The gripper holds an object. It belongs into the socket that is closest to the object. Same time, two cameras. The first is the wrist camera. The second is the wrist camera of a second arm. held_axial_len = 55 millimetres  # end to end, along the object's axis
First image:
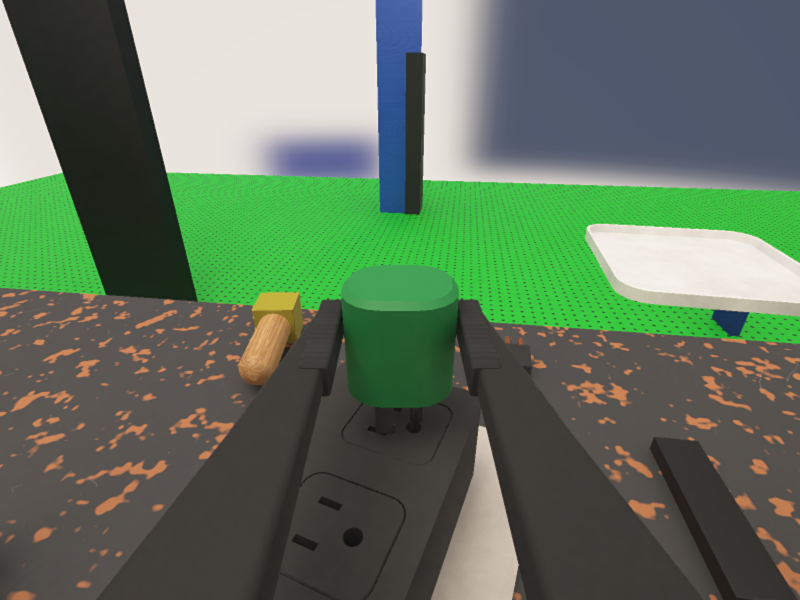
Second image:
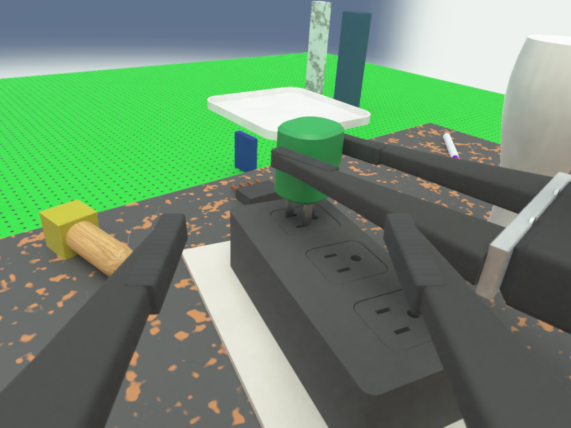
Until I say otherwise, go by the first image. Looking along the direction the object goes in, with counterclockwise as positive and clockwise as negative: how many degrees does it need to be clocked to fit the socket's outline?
-23°
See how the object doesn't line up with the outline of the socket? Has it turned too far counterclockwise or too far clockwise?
counterclockwise
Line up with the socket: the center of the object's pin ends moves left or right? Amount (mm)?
0.6 mm left
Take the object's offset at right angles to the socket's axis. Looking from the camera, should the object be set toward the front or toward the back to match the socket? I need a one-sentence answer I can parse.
It should be set toward the front.
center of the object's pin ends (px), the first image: (400, 419)
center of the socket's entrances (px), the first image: (398, 422)
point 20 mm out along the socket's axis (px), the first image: (398, 377)
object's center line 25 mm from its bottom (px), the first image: (400, 362)
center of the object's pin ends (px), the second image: (303, 217)
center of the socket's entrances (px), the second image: (304, 219)
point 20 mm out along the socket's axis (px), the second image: (307, 187)
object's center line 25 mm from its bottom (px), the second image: (307, 177)
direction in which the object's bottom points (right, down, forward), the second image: [-0.06, 0.88, 0.48]
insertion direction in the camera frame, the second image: [-0.06, 0.88, 0.48]
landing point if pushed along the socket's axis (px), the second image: (303, 218)
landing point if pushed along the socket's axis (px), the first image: (400, 420)
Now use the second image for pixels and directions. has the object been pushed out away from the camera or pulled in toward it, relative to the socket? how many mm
pushed out away from the camera, 1.3 mm
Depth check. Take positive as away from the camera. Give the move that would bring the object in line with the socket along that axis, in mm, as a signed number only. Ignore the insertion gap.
-1.3
